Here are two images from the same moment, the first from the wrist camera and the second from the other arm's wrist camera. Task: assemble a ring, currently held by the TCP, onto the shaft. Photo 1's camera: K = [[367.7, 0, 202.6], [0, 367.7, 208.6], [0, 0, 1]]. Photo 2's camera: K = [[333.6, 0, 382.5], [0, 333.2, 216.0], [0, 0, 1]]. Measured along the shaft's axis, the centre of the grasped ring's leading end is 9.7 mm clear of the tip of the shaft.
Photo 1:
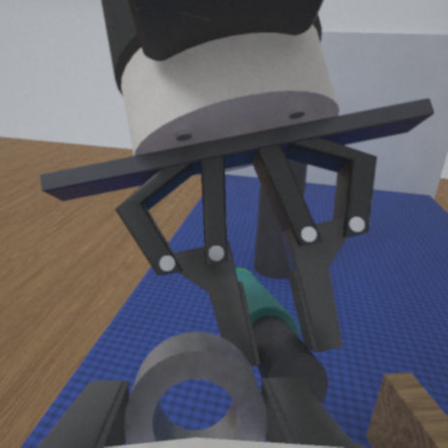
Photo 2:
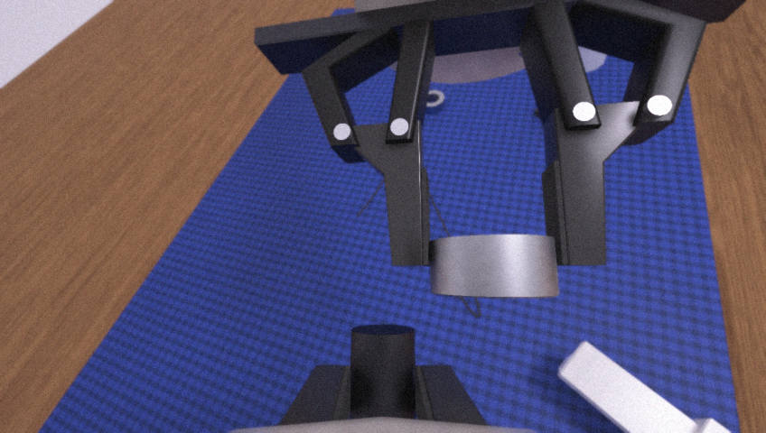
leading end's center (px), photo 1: (195, 392)
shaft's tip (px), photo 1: (297, 383)
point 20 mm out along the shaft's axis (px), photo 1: (323, 426)
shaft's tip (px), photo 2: (383, 329)
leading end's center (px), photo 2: (491, 293)
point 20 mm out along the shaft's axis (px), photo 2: (383, 253)
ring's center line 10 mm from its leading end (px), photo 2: (489, 253)
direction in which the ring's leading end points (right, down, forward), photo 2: [0.00, 0.99, -0.16]
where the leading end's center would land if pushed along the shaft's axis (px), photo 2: (493, 334)
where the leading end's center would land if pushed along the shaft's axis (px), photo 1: (195, 375)
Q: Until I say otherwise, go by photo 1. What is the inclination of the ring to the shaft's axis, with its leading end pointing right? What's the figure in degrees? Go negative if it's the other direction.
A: 0
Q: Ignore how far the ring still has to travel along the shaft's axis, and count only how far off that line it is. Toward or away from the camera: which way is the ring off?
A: Toward the camera
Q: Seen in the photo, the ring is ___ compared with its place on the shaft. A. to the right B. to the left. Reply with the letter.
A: B
